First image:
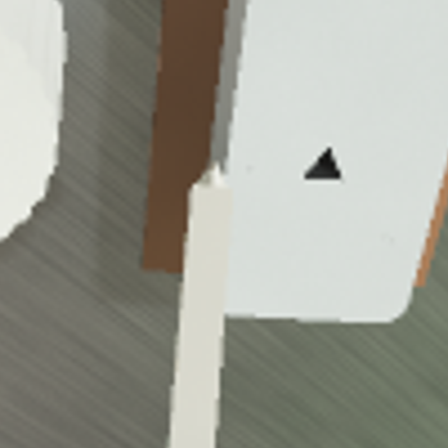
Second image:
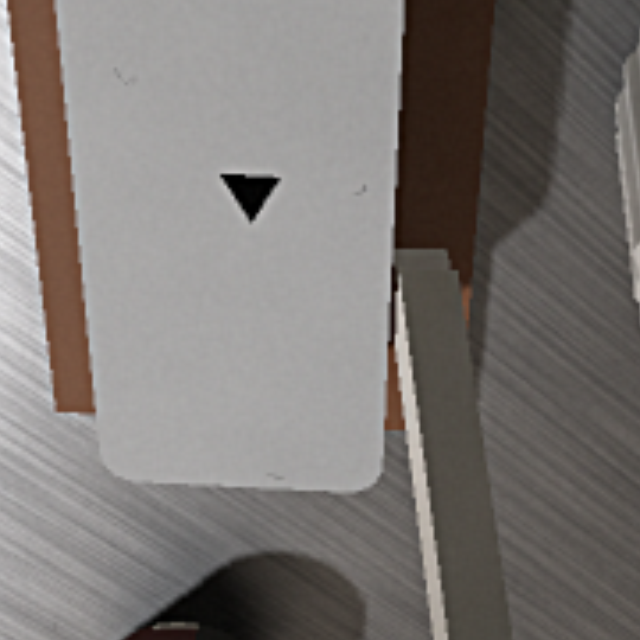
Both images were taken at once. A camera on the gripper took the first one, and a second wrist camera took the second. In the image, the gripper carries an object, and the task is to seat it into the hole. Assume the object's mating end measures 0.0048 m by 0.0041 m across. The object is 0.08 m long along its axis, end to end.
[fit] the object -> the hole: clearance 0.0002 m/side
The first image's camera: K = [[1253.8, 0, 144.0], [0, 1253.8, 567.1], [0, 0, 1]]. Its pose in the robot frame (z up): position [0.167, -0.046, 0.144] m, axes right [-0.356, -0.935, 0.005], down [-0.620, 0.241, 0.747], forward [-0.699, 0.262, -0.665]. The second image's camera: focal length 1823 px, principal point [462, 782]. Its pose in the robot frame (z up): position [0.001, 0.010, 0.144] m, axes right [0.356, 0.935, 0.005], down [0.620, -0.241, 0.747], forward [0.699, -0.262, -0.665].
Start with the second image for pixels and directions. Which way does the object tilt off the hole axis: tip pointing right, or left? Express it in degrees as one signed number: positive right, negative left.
-5
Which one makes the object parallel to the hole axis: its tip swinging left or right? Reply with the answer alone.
Right
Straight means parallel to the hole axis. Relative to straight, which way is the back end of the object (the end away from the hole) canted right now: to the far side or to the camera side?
Camera side
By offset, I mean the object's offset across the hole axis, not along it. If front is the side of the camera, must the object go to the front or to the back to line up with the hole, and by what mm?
To the front, 0.9 mm.
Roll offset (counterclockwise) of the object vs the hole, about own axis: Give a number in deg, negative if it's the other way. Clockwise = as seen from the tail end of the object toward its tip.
0
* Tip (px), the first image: [212, 177]
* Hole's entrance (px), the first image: [324, 168]
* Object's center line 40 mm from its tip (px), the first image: [195, 389]
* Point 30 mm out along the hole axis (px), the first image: [351, 307]
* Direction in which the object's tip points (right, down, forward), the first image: [0.08, -0.76, 0.65]
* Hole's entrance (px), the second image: [250, 191]
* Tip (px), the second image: [419, 260]
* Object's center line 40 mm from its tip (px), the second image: [459, 550]
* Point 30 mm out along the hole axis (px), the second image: [223, 394]
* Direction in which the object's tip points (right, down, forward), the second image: [-0.09, -0.73, 0.68]
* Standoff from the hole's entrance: 6.7 mm
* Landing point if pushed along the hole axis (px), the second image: [419, 218]
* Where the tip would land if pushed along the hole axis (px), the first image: [210, 149]
